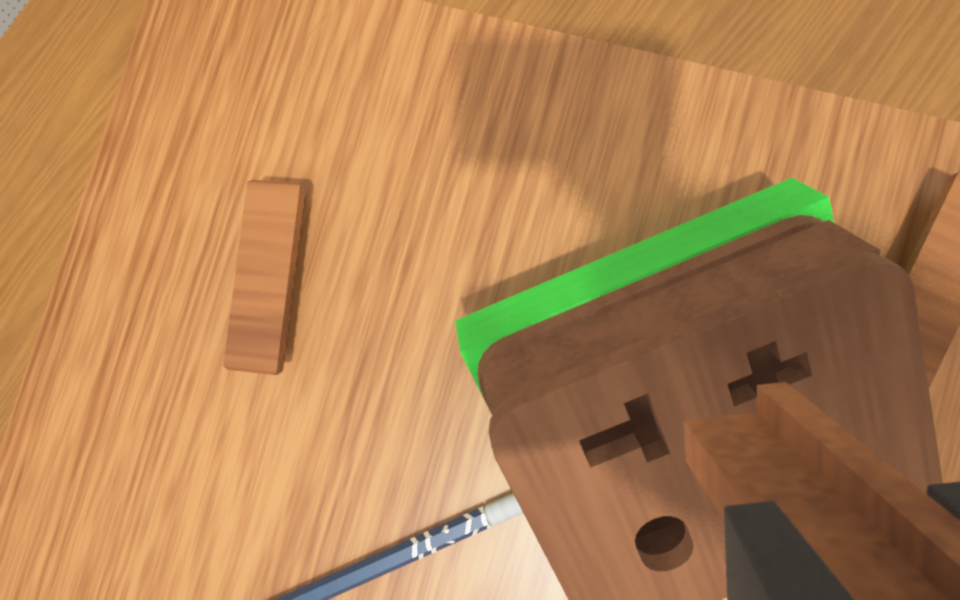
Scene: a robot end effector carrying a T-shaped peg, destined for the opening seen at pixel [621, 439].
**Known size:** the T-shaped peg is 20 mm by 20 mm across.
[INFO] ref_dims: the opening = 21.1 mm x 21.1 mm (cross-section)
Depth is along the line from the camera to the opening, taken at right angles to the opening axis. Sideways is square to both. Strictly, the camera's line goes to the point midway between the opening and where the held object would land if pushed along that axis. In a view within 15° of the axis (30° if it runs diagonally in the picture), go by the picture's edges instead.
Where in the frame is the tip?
(733, 432)
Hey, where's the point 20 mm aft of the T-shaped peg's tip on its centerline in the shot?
(775, 480)
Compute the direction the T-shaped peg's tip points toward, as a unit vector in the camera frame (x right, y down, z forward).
[-0.01, -0.23, 0.97]
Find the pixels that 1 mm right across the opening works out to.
3.8
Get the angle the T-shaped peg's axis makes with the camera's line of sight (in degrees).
31
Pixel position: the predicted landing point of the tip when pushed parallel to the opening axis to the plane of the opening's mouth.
(668, 343)
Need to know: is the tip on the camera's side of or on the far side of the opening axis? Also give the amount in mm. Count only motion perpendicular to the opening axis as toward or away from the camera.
19.5 mm to the camera's side
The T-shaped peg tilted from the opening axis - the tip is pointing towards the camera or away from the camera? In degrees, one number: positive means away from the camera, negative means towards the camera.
13
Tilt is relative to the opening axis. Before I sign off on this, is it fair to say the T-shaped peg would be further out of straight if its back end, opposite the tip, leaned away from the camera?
No
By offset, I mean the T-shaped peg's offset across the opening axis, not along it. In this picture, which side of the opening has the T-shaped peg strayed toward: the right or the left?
It has strayed toward the right.
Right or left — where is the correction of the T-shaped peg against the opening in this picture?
Left
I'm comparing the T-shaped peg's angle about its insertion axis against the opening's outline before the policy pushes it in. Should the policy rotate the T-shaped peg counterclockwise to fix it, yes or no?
Yes.
